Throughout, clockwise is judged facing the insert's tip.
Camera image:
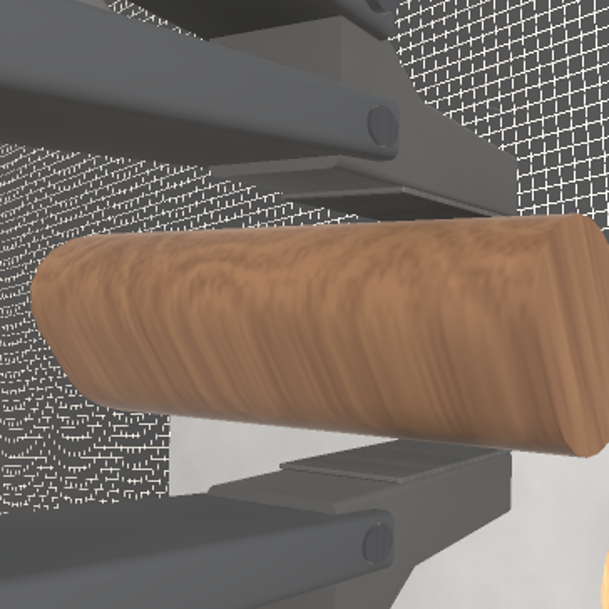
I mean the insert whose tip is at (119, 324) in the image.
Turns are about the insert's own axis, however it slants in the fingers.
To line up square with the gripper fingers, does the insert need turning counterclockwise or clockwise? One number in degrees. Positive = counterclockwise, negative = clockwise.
27.3
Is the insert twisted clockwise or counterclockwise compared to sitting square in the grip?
Clockwise
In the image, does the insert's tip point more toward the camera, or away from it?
Away
